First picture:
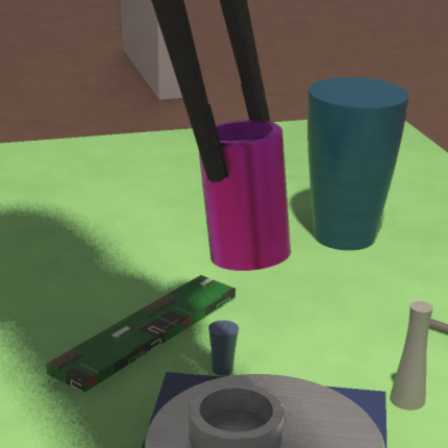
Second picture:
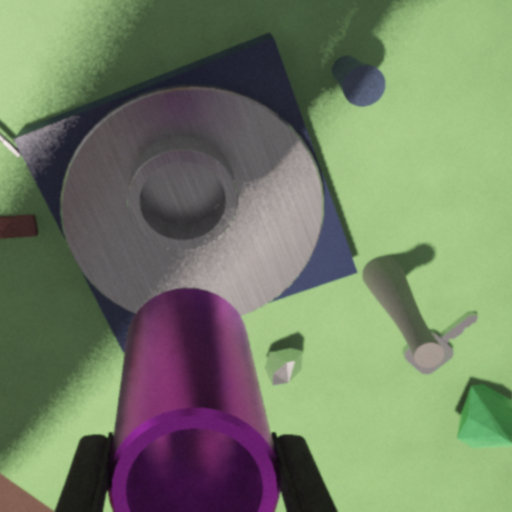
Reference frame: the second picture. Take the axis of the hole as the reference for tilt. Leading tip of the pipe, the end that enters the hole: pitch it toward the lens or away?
Toward the lens

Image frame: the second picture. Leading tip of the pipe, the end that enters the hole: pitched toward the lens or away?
Away

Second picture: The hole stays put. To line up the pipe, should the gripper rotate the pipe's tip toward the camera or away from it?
Rotate the tip 8° toward the camera.

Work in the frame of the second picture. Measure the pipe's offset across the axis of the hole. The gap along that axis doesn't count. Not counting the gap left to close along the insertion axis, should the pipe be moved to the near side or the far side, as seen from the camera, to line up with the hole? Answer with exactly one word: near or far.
near
